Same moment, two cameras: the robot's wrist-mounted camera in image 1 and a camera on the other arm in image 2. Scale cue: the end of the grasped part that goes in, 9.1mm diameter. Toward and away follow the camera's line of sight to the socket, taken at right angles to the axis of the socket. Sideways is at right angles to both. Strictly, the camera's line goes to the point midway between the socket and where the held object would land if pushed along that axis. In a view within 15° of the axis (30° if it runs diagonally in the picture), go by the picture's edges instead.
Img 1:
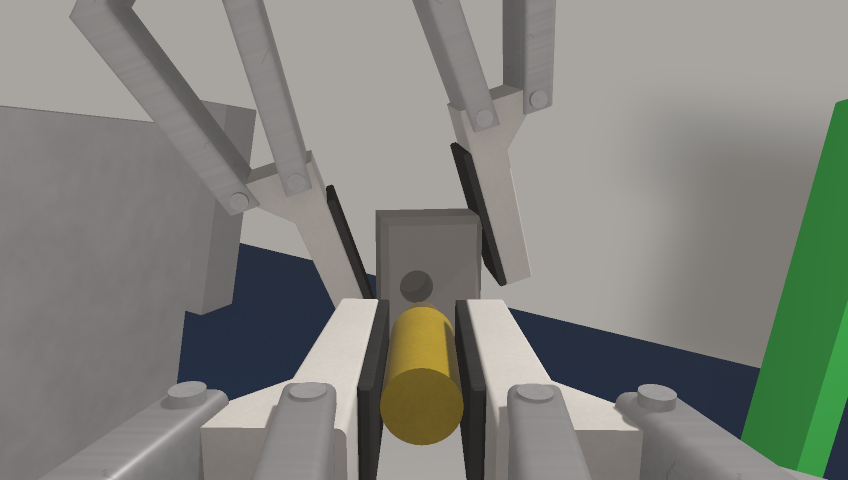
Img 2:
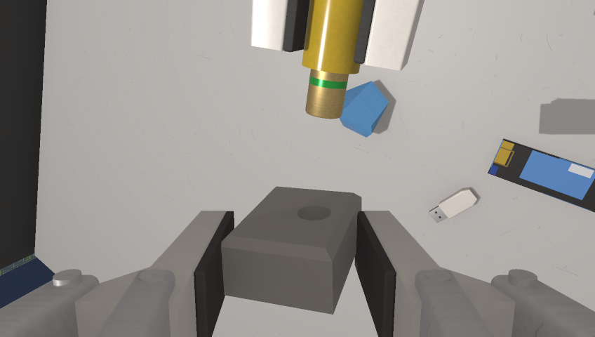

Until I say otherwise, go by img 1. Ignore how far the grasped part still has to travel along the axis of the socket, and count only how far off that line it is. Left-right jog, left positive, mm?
-3 mm
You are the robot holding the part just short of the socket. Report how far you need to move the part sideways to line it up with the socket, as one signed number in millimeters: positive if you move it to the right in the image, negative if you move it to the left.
+3 mm
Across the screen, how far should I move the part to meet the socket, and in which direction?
3 mm to the right
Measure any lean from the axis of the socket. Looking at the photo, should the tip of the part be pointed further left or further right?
It should be pointed further left.
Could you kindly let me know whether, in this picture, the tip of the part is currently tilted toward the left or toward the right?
The tip is tilted toward the right.
